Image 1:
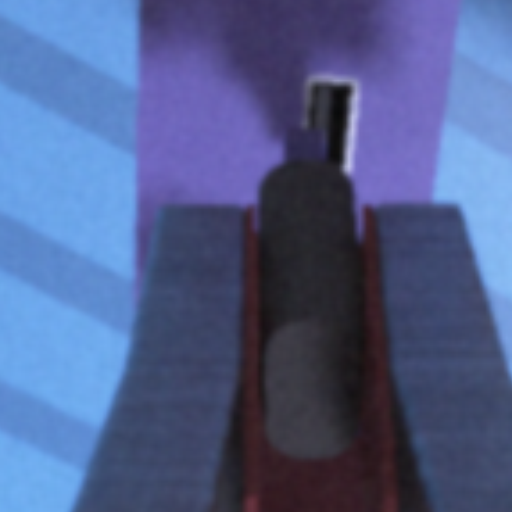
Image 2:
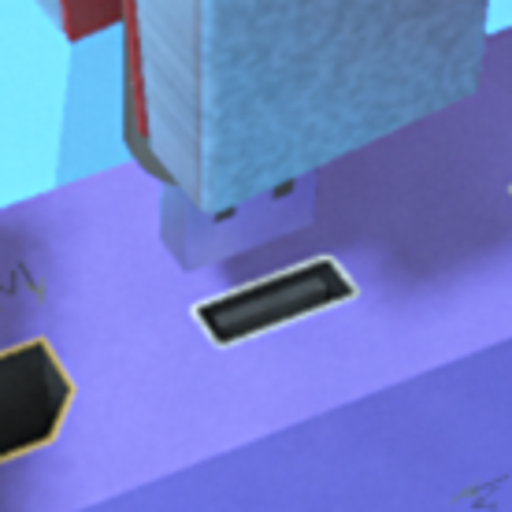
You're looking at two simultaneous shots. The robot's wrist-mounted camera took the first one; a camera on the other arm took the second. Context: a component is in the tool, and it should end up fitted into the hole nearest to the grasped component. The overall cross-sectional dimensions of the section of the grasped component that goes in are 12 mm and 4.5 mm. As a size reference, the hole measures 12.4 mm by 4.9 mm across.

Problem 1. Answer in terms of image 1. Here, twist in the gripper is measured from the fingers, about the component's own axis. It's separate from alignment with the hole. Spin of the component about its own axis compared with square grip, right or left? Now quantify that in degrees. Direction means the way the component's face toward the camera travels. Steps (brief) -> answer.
Across its tip, its midline runs from [282, 174] to [323, 173]
Square in the fingers, that would run from [282, 174] to [323, 173]
So it's rolled about 0°
Answer: 0 degrees
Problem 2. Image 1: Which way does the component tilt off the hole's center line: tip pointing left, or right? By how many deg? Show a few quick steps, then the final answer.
Tip at [303, 174]
30 mm back along its center line: [310, 335]
If it were straight, that would be at [279, 344]
The difference has a component of 29.6 px right
At about 10.33 px/mm, that's 29.6 / 10.33 = 2.9 mm
Its tail end leans asin(2.9 / 30) = 6° that way, so its tip points left
Answer: Left, 6 degrees
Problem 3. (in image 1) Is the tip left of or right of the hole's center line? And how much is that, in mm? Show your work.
Tip at [303, 174], hole at [328, 128]
Gap along the axis ≈ 6.8 mm
Pushed straight in, it lands at [307, 141]
Its miss has a component of 18.8 px left
Scale that way ≈ 8.8 px/mm
Offset = 18.8 / 8.8 = 2.1 mm
Answer: Left, 2.1 mm
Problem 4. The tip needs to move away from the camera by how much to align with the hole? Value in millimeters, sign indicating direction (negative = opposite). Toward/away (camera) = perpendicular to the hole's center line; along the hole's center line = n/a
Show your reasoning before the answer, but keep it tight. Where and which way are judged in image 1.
Image 1: tip at [303, 174], hole at [328, 128]
Image 2: tip at [237, 232], hole at [275, 301]
Let g be the gap along the axis, d the offset away from image 1's camera, and s the offset to the right in image 1
s ≈ -2.1 mm
In image 1 it looks 5.4 mm out along the axis: 0.53 g + 0.85 d + 0.01 s = 5.4
In image 2 it looks 5.7 mm out along the axis: 0.72 g - 0.27 d - 0.64 s = 5.7
Solving: g = 6.8 mm, d = 2.1 mm
Answer: -2.1
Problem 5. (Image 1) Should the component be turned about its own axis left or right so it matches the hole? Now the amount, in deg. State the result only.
Right, 4 degrees
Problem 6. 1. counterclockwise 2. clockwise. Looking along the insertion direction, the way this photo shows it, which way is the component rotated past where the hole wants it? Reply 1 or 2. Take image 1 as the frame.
1
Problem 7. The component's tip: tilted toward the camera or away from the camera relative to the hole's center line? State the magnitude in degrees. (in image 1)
Away, 3 degrees
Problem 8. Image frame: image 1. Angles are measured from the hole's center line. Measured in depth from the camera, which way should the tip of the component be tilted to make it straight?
Toward the camera
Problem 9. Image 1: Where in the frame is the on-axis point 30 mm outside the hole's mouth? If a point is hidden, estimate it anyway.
[308, 288]
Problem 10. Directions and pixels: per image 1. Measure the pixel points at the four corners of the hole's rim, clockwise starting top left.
[311, 79], [355, 83], [345, 175], [303, 171]
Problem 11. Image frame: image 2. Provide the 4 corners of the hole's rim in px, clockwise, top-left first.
[193, 308], [327, 258], [356, 293], [220, 346]
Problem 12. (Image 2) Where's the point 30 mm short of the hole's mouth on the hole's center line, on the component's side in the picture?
[259, 7]
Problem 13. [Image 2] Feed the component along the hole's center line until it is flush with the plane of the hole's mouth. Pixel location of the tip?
[241, 293]
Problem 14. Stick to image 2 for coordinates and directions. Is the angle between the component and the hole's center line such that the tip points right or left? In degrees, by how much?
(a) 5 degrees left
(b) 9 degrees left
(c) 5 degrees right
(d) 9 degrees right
a
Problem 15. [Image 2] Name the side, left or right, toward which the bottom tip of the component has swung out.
left
